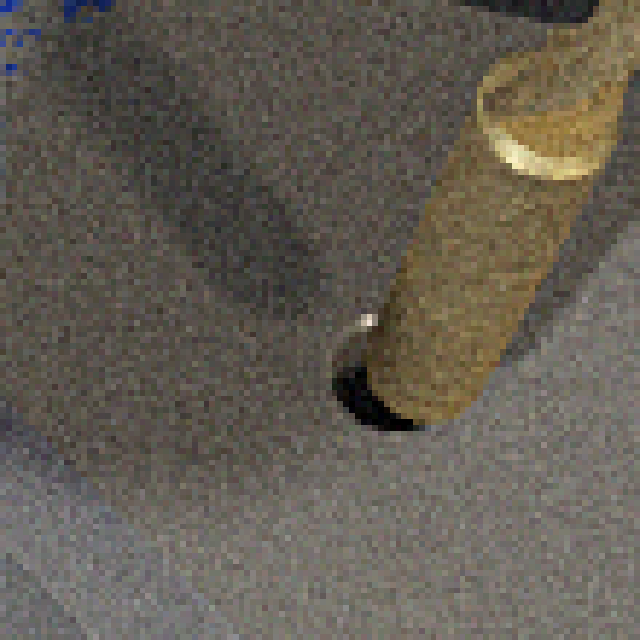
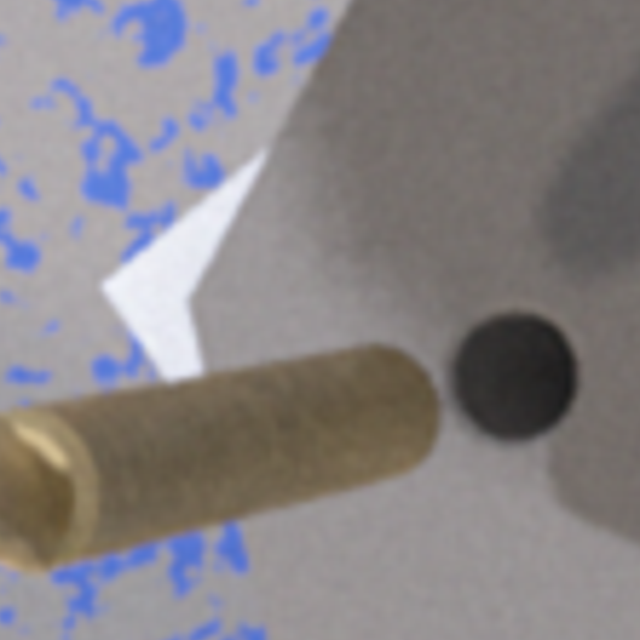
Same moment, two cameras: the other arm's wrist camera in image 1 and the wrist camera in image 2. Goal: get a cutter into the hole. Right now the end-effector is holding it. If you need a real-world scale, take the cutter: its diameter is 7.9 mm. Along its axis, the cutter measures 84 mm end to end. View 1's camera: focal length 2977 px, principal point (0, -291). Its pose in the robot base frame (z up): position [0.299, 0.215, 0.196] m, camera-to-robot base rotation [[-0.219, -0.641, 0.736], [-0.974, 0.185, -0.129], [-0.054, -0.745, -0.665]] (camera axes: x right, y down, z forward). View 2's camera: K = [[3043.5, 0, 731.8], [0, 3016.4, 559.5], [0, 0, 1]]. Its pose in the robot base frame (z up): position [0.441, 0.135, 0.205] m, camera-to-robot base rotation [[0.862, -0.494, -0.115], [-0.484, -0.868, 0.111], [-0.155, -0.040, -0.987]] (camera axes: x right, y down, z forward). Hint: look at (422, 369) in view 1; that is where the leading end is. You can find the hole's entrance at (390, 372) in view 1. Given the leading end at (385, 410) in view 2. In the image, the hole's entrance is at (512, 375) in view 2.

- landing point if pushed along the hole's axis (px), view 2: (441, 413)
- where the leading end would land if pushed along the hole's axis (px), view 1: (409, 439)
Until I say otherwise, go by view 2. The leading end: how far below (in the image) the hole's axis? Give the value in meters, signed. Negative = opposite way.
+0.0026
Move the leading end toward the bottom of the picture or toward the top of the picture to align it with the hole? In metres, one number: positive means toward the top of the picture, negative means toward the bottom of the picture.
+0.0026
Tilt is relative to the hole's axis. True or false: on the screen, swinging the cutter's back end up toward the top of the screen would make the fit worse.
False
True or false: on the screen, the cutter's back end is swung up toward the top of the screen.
False
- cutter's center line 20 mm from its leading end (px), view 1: (485, 241)
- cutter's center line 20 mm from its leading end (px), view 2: (210, 449)
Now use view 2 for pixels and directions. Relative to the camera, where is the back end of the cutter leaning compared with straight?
Away from the camera
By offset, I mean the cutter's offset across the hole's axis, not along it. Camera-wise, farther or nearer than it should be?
Farther
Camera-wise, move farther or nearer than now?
Nearer
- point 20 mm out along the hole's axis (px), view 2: (394, 365)
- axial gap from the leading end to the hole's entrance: 0.0094 m
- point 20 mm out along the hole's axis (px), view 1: (417, 214)
